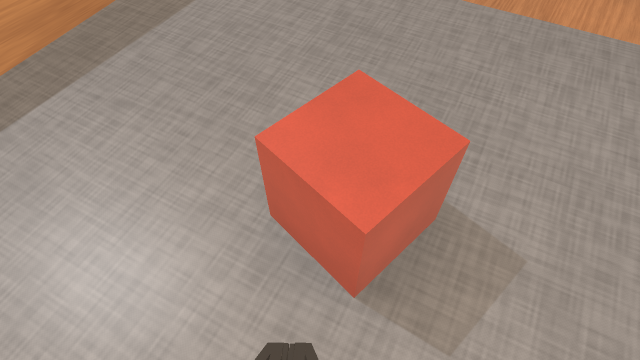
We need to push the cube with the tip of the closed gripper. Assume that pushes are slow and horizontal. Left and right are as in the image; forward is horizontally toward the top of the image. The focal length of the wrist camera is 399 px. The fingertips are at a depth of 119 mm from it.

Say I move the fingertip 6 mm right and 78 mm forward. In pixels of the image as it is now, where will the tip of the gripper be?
(313, 152)

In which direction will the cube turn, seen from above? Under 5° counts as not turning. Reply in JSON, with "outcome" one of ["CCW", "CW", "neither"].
{"outcome": "CW"}
